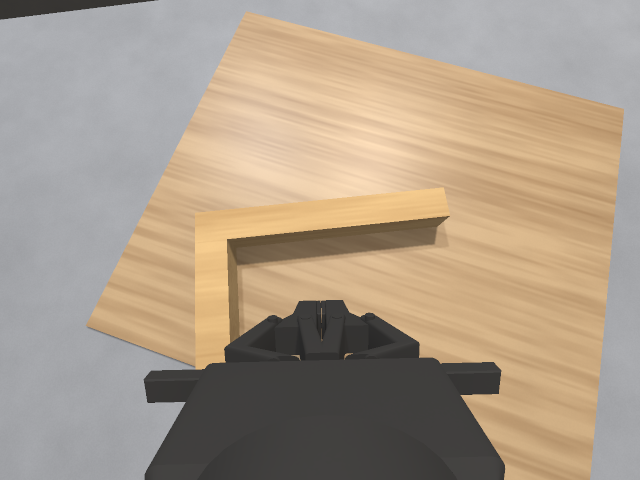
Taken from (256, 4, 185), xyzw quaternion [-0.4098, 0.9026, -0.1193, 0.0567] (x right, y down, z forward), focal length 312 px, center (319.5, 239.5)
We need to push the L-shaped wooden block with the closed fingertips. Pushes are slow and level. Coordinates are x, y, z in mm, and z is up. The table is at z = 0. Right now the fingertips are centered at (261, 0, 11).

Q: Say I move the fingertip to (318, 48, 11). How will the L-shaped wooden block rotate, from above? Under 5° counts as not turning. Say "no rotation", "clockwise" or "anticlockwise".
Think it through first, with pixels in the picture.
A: The push goes from (321, 312) to (187, 291).
In the picture, it goes mostly left.
The center of mass is at (285, 255).
The push's line passes below the center of mass.
Pushing left, below the center of mass, turns it clockwise.
Answer: clockwise
